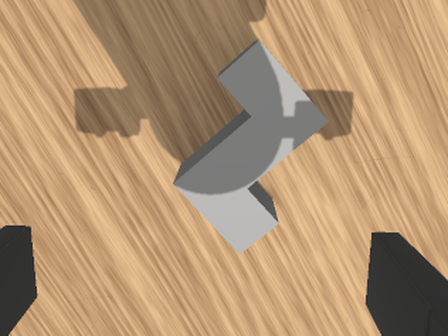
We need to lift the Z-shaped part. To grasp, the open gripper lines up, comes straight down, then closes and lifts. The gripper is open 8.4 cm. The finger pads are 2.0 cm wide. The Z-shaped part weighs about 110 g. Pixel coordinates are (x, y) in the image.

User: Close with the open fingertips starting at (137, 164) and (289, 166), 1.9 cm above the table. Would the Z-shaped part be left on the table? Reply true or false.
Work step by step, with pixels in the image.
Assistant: Way in: clear.
The fingers overlap it by 1.4 cm from their tips.
Width at the pads: 4.8 cm
Once gripped, the pads press on it about 20° from head-on.
Weight: about 110 g
Center of mass: (247, 144), 1.7 cm horizontally from the middle of where it's gripped
The pads can hold that.
Answer: false
